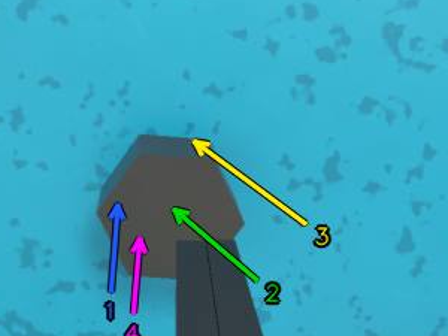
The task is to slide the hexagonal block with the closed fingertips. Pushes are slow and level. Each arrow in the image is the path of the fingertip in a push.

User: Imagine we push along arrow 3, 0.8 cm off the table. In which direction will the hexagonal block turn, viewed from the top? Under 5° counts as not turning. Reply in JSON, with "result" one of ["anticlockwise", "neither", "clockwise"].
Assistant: {"result": "anticlockwise"}
